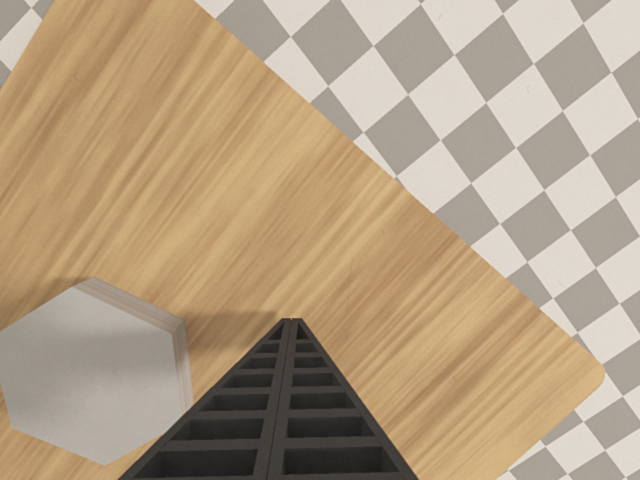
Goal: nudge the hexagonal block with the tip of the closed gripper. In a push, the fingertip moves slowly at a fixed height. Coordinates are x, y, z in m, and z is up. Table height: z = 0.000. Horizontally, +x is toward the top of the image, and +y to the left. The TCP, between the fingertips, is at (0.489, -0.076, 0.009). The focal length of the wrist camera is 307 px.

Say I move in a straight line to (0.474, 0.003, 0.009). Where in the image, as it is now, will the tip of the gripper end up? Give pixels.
(117, 370)

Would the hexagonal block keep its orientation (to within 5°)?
Yes
